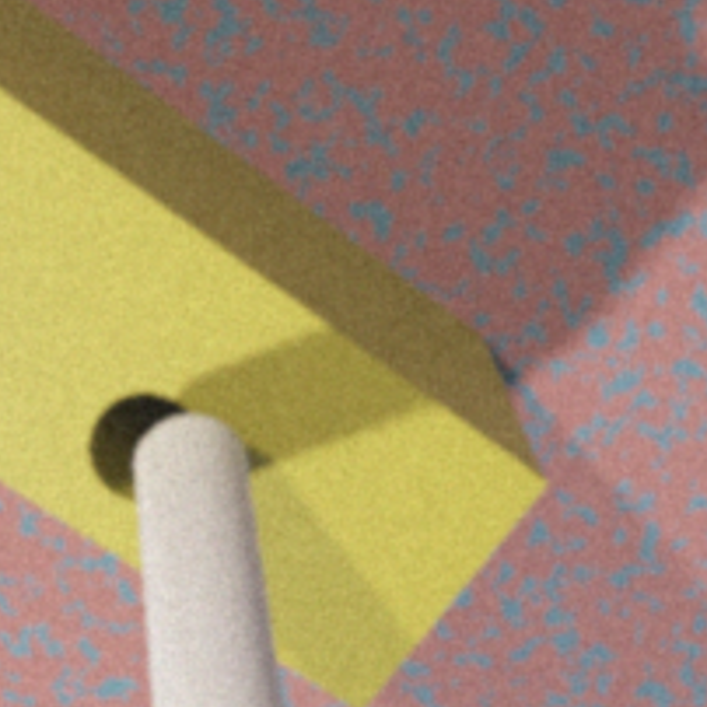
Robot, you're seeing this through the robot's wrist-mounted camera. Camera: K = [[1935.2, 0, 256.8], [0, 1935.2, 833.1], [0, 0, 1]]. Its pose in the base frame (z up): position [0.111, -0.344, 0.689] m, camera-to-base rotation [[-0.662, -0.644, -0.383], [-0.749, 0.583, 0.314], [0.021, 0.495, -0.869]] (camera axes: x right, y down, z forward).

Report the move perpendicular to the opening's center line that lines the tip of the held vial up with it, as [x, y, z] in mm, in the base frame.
[2.7, 3.3, 0.0]
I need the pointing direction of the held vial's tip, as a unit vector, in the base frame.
[0.23, -0.11, -0.97]
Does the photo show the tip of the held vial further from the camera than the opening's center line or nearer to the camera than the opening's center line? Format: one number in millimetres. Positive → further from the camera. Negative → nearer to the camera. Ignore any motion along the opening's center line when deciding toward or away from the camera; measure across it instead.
-0.5
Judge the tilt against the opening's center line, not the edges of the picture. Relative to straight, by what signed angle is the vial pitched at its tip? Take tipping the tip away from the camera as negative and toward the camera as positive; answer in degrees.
+14°
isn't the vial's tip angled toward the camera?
yes
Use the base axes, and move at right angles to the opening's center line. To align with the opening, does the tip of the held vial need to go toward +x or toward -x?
+x
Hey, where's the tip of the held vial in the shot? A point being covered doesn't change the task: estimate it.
(190, 458)
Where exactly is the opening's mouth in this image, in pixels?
(146, 449)
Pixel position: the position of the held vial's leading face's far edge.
(186, 500)
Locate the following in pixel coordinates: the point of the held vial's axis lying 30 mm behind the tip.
(213, 655)
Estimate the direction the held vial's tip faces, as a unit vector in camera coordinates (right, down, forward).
[-0.09, -0.69, 0.72]
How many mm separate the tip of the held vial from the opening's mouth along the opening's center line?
3.4 mm
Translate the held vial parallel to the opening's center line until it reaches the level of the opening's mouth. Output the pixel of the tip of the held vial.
(190, 447)
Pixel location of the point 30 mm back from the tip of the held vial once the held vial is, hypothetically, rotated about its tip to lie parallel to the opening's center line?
(187, 578)
